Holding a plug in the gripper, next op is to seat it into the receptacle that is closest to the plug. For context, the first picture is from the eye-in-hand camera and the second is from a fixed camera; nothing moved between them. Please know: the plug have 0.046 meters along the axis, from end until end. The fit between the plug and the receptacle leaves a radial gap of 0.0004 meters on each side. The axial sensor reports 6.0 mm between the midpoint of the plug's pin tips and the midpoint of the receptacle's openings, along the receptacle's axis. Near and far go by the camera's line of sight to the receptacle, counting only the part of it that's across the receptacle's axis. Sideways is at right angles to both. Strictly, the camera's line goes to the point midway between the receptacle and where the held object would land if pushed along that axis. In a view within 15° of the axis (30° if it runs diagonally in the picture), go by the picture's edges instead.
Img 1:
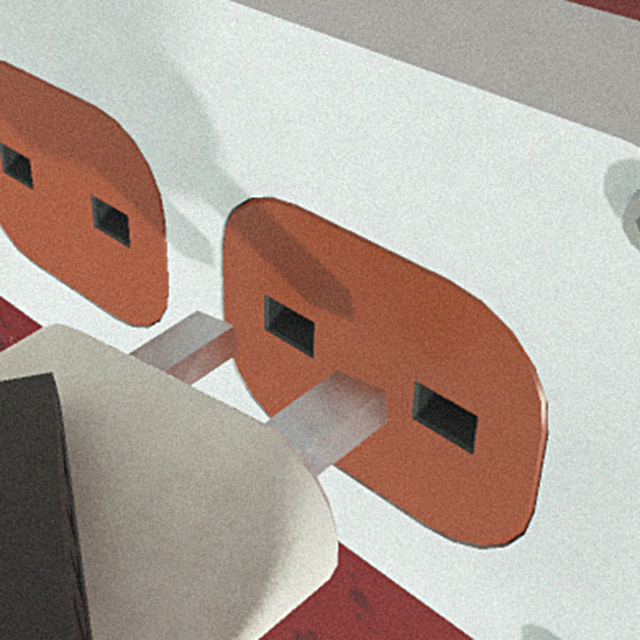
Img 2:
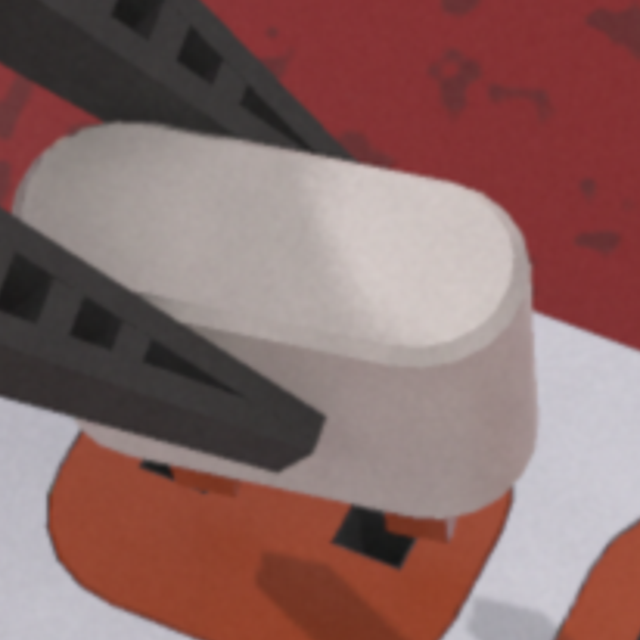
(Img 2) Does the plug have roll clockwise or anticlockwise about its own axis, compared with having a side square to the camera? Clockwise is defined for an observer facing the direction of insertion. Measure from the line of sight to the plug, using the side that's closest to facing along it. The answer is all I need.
Clockwise
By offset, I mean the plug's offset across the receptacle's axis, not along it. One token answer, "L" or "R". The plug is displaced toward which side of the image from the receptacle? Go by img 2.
R
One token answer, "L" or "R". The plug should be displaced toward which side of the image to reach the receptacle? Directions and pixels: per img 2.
L
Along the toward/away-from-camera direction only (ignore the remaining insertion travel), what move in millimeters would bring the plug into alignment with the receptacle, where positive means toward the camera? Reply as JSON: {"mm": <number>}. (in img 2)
{"mm": -4.8}
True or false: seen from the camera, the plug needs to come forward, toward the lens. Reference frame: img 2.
False
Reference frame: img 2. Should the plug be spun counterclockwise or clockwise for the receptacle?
Clockwise
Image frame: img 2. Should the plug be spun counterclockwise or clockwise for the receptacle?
Clockwise
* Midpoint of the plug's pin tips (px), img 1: [288, 359]
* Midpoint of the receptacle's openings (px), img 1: [362, 369]
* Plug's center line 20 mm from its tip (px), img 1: [161, 447]
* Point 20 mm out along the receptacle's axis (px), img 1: [240, 458]
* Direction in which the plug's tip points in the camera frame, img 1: [0.78, -0.40, 0.48]
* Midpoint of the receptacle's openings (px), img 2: [280, 496]
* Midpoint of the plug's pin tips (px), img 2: [318, 500]
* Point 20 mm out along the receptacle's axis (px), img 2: [258, 392]
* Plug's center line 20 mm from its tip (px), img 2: [297, 393]
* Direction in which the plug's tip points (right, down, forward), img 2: [0.01, 0.44, 0.90]
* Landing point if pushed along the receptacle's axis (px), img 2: [323, 529]
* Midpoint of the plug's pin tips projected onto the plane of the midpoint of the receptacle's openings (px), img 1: [323, 335]
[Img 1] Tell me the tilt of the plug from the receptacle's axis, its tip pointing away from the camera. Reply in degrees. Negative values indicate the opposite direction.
0
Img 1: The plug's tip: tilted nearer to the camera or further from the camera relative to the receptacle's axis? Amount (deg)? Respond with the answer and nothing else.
0°
